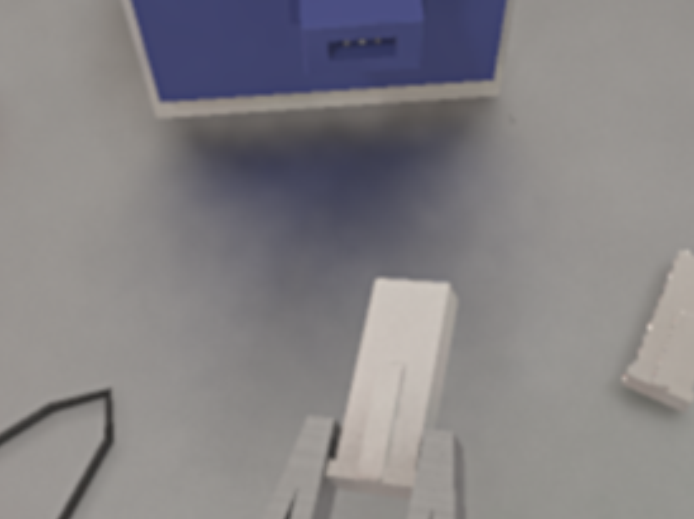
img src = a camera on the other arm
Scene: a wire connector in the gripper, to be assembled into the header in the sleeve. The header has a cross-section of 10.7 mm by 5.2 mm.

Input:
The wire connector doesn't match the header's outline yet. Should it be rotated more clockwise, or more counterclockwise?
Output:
It should be rotated more clockwise.
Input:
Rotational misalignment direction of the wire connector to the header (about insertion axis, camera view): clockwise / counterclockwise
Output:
counterclockwise
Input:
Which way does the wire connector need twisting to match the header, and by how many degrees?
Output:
Clockwise, 17°
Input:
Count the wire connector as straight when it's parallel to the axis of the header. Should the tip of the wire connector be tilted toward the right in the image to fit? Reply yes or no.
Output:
no
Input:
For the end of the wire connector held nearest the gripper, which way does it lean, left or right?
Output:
left
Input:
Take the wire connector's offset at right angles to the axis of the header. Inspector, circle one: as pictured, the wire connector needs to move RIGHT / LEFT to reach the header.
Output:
Left
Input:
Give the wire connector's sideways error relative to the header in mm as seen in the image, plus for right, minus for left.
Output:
+4.5 mm
